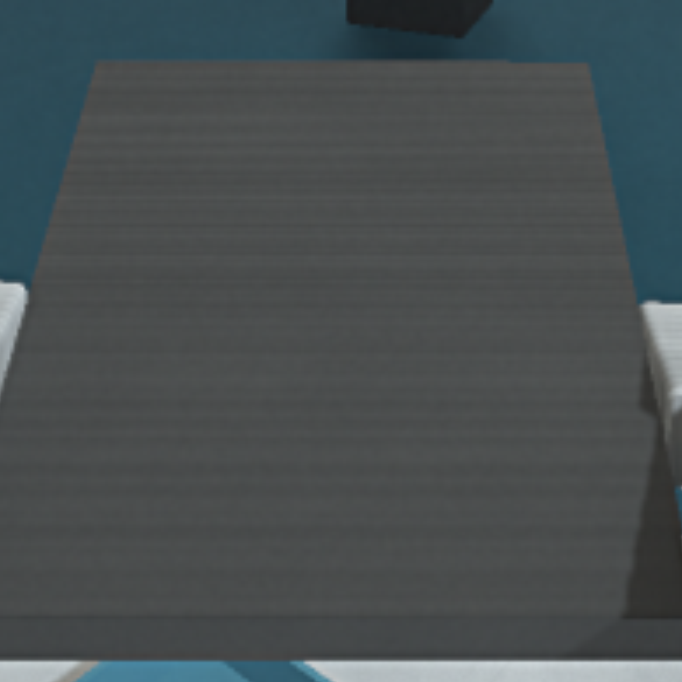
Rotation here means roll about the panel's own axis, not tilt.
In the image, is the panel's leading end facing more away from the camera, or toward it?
away

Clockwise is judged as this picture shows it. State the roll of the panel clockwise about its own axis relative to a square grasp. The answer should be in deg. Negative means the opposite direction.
-3

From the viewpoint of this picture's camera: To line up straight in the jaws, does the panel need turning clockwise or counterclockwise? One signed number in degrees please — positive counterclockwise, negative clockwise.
-3
